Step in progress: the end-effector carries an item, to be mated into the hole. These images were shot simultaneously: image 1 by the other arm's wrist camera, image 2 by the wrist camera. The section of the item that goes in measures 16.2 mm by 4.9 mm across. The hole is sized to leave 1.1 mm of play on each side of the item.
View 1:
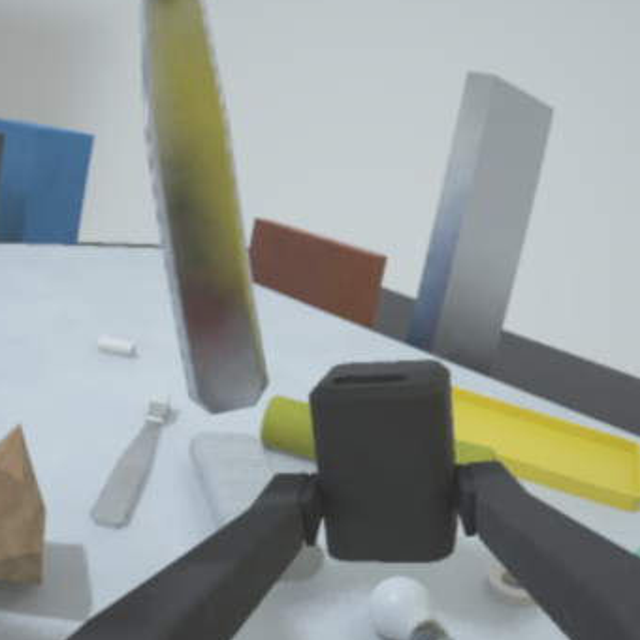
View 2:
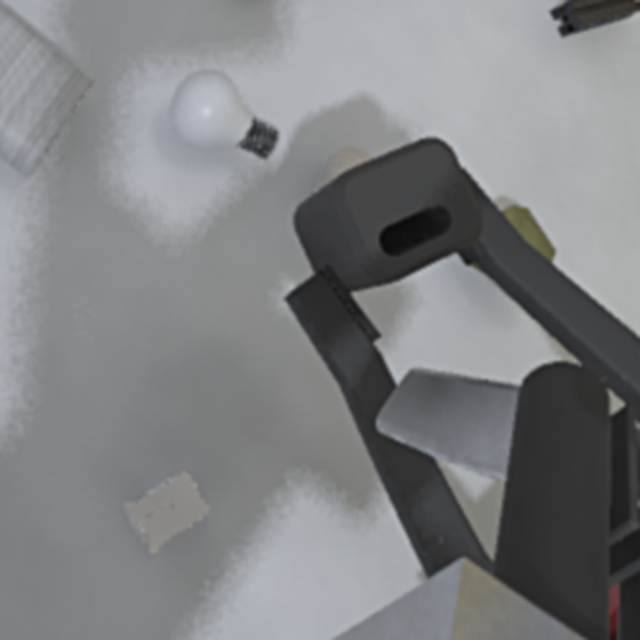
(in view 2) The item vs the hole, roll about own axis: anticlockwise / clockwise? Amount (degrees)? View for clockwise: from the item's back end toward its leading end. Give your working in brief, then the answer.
Across its leading end, its midline runs from x=383, y=417 to x=408, y=380
Matched to the hole, that would run from x=376, y=409 to x=415, y=388
So it's rolled about 28° anticlockwise
=> anticlockwise, 28°

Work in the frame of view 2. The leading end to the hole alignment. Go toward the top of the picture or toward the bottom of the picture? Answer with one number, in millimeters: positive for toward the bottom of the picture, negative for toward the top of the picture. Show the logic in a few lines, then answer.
Leading end at x=396, y=398, hole at x=415, y=230
Gap along the axis ≈ 3.2 mm
Pushed straight in, it lands at x=391, y=398
Its miss has a component of 163.9 px toward the bottom of the picture
Scale that way ≈ 4.58 px/mm
Offset = 163.9 / 4.58 = 35.8 mm
=> -35.8

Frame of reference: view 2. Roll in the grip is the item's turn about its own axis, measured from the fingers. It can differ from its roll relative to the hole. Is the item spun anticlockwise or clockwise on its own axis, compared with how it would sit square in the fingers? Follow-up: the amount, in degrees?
anticlockwise, 4°

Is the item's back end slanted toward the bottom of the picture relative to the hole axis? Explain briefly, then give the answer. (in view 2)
Leading end at x=396, y=398
50 mm back along its center line: x=488, y=426
If it were straight, that would be at x=492, y=411
The difference has a component of 13.5 px toward the bottom of the picture
At about 6.06 px/mm, that's 13.5 / 6.06 = 2.2 mm
Its back end leans asin(2.2 / 50) = 3° that way, so its leading end points toward the top of the picture
=> yes

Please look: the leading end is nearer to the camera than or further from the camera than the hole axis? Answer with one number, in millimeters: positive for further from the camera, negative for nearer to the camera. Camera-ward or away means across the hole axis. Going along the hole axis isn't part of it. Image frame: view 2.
-10.8

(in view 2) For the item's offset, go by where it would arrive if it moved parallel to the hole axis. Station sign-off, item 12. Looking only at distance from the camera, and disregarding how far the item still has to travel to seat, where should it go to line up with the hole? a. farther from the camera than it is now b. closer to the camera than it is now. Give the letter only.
a

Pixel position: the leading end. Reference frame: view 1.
x=232, y=408

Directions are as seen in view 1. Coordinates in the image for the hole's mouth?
x=369, y=379

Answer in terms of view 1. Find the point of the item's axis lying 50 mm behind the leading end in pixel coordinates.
x=190, y=155

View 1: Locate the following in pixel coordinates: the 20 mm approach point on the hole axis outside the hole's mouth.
x=362, y=294

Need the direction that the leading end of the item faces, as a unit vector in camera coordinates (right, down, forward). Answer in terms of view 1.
[0.13, 0.98, 0.18]

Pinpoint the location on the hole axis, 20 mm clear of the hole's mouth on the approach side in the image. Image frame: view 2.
x=448, y=217

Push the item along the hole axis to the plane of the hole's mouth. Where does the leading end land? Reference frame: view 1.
x=234, y=423
